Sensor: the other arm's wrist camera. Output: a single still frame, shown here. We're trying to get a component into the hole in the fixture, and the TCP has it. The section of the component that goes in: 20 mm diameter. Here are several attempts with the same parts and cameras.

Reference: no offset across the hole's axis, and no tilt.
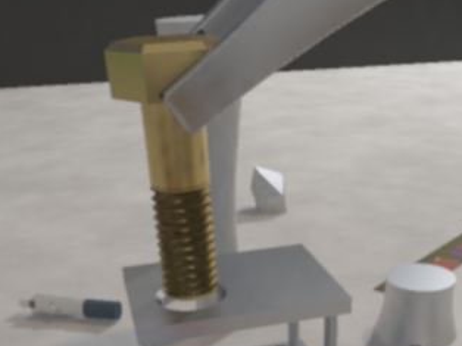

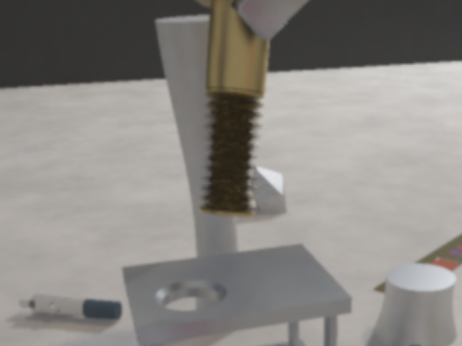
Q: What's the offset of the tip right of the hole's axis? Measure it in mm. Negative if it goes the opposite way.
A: +15
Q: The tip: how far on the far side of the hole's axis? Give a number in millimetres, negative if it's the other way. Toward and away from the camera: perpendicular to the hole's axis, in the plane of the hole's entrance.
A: +4
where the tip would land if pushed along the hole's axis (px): x=231, y=286

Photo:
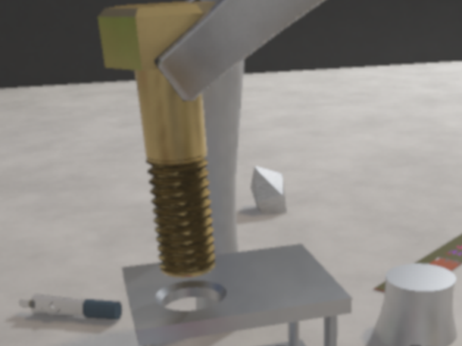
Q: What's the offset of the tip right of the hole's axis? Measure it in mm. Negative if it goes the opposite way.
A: 0
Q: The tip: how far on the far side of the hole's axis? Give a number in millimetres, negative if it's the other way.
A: 0
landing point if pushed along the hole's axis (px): x=190, y=295

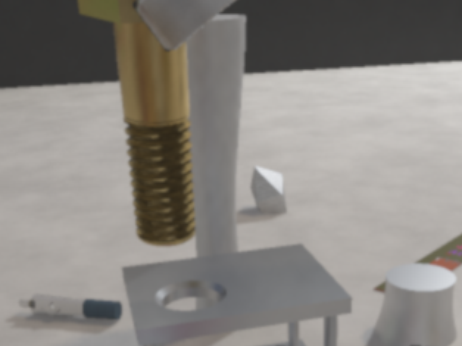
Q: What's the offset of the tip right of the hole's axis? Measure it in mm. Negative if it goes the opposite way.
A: -6
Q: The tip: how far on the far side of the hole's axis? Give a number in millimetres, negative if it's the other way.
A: -5
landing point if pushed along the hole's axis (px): x=174, y=302

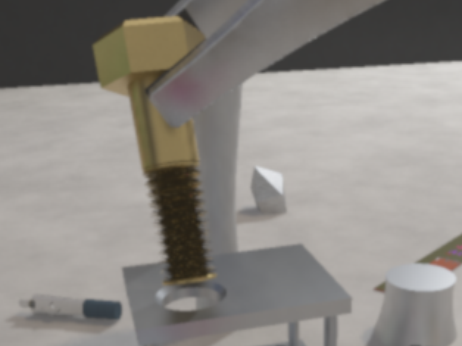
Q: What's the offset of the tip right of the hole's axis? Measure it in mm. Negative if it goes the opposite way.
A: 0
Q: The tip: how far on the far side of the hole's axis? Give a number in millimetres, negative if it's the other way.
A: -4
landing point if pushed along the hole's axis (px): x=191, y=299

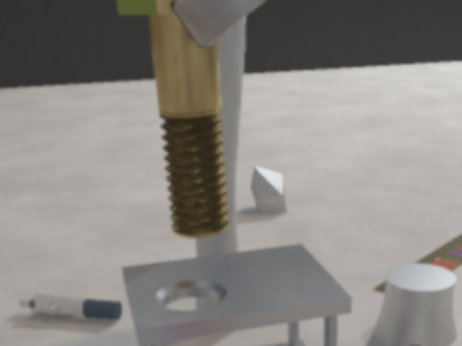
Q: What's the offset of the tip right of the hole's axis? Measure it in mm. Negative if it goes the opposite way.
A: +5
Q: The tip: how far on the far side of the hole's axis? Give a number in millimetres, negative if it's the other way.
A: +1
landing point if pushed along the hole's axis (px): x=205, y=292

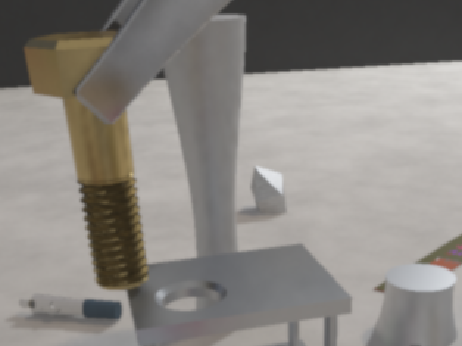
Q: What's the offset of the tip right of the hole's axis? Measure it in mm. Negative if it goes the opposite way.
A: -24
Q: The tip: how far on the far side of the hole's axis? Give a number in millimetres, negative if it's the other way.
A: +13
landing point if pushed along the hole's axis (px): x=123, y=287

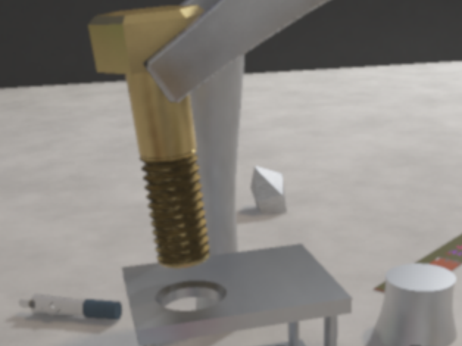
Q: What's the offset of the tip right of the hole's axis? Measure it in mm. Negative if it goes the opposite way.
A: -1
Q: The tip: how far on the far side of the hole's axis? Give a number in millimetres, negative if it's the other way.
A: +13
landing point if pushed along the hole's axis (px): x=186, y=280
